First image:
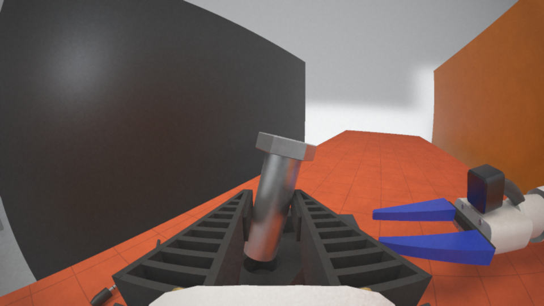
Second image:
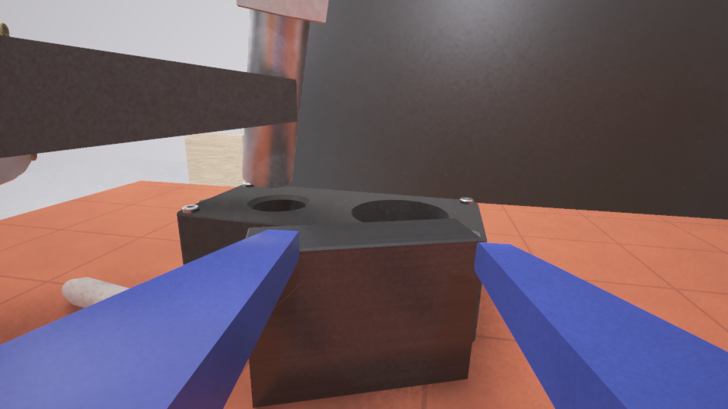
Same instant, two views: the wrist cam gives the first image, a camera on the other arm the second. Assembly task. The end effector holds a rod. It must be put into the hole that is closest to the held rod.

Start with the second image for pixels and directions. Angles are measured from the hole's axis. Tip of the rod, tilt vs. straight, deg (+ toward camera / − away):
-13°

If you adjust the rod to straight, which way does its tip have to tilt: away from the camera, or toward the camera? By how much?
Toward the camera, 13 degrees

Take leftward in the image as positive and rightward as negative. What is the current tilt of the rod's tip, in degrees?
7°

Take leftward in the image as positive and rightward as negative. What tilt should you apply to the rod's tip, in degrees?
-7°
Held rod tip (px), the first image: (259, 252)
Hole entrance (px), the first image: (260, 261)
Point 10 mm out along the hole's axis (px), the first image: (260, 250)
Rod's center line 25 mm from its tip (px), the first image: (268, 218)
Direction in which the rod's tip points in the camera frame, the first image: [-0.23, 0.97, 0.09]
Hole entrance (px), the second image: (279, 202)
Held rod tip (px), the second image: (267, 177)
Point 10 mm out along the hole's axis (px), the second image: (278, 180)
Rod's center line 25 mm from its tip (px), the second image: (271, 122)
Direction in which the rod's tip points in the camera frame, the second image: [-0.19, 0.87, 0.45]
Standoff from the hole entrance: 11.9 mm
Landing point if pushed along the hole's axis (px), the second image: (268, 203)
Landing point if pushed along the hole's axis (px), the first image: (260, 265)

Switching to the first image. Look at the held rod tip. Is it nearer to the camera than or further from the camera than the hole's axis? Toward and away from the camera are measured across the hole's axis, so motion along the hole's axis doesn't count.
Nearer
